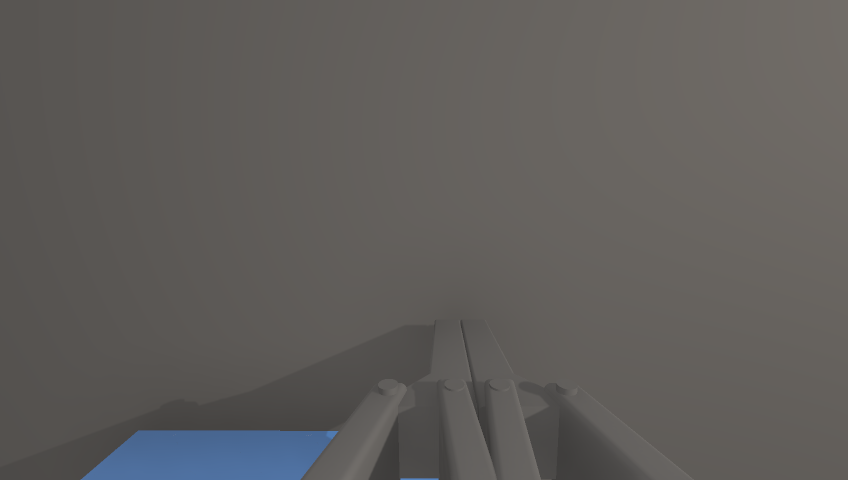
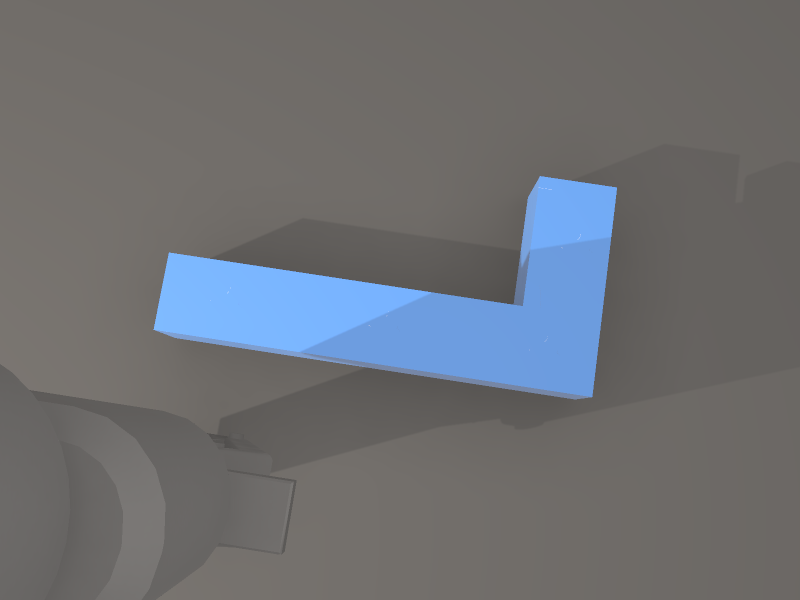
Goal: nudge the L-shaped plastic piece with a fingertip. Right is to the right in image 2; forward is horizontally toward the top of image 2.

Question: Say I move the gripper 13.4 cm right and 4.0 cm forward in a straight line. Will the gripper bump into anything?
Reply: Yes
